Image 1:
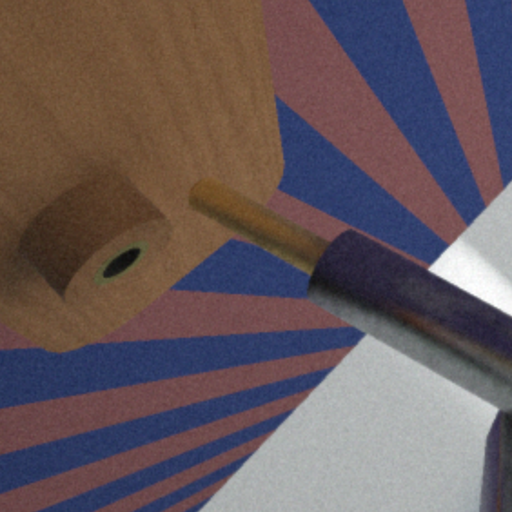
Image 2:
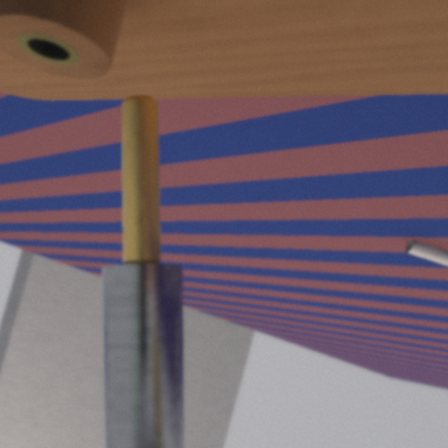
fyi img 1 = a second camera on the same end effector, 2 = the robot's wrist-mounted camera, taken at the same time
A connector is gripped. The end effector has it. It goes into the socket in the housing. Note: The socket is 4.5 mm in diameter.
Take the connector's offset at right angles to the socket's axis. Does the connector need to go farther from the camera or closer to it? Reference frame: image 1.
Farther from the camera, by 3.5 mm.
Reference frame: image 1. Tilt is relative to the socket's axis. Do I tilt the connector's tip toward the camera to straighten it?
Yes.
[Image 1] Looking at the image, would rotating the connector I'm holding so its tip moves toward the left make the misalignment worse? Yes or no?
Yes
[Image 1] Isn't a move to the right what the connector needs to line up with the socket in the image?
No
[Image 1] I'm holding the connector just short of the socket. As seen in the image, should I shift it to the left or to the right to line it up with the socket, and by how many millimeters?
To the left, 10.6 mm
